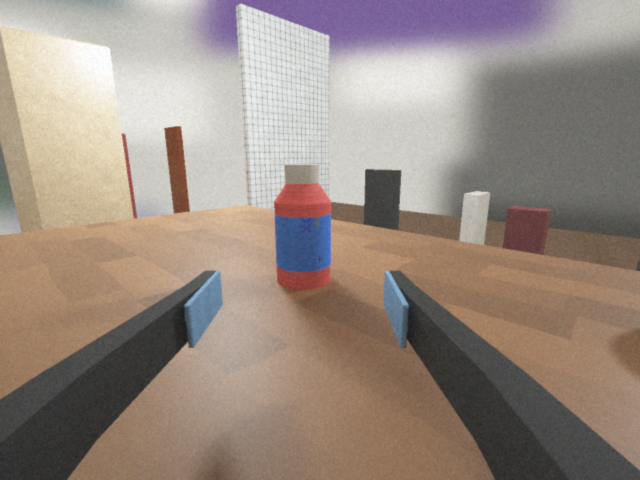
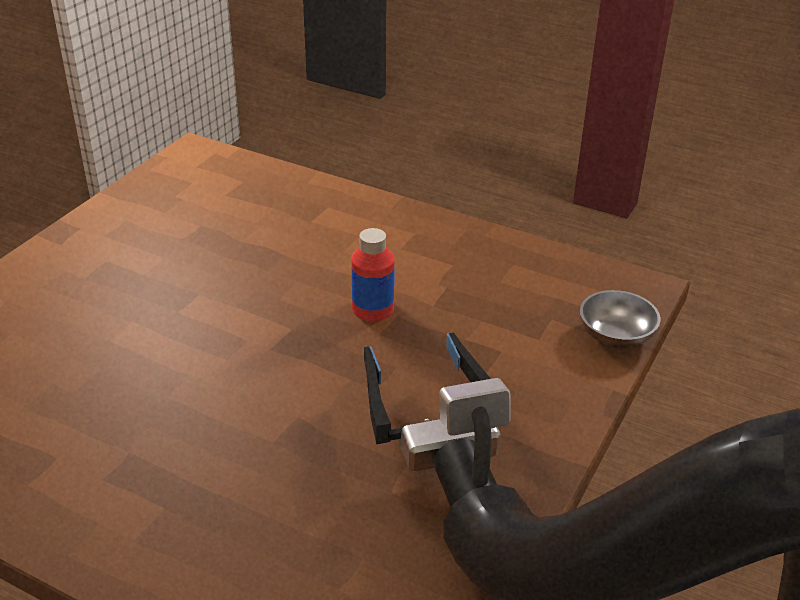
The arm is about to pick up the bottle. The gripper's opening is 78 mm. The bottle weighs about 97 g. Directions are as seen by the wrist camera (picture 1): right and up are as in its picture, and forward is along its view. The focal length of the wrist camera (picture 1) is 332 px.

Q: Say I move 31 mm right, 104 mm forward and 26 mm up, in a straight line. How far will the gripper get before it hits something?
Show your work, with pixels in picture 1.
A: Path of the gripper's tip: [302, 287] to [348, 235]
Height above the table: 42 mm to 42 mm
After 104 mm, a finger hits the bottle at [295, 227].
Answer: About 104 mm
